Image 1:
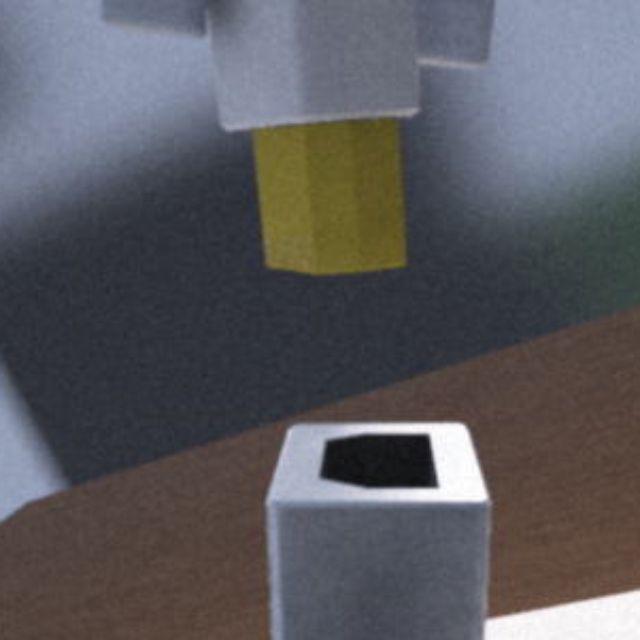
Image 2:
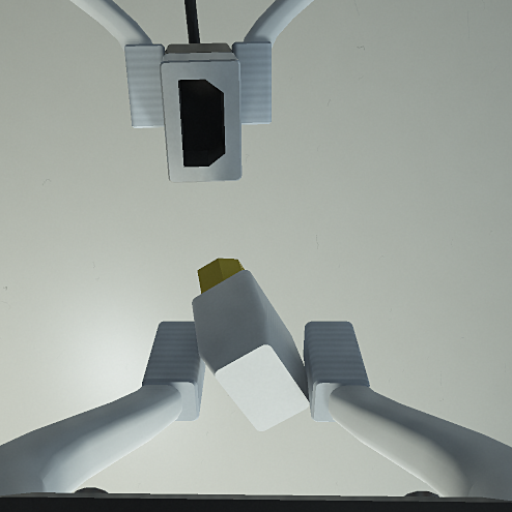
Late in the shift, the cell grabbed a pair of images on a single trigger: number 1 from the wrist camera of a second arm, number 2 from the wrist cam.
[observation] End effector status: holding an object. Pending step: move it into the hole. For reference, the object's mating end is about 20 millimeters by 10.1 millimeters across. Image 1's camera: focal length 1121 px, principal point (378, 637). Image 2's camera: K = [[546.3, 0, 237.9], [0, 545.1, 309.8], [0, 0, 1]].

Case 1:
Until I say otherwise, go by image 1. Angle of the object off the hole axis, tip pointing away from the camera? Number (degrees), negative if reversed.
0

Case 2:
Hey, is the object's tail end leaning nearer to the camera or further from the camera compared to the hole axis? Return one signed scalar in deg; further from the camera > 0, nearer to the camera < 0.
0

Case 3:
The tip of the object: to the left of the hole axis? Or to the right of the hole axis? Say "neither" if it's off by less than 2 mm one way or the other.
left

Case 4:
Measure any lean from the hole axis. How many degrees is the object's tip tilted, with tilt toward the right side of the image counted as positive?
4°

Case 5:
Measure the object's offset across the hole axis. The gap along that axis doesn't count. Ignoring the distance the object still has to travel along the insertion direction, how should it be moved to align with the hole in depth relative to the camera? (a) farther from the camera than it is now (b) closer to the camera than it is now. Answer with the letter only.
b

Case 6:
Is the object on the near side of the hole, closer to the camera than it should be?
No

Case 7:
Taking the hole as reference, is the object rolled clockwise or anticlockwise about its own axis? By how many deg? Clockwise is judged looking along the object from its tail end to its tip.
29° anticlockwise

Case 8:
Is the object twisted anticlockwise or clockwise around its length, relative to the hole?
anticlockwise
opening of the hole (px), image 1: (378, 458)
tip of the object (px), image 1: (328, 265)
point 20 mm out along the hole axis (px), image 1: (378, 231)
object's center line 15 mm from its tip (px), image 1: (317, 129)
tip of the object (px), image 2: (234, 289)
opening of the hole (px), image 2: (202, 124)
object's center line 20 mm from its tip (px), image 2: (246, 330)
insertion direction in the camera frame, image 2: [-0.07, -0.51, 0.86]
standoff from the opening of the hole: 13.6 mm
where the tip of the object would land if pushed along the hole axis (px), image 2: (231, 266)
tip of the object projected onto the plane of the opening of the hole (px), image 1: (330, 379)
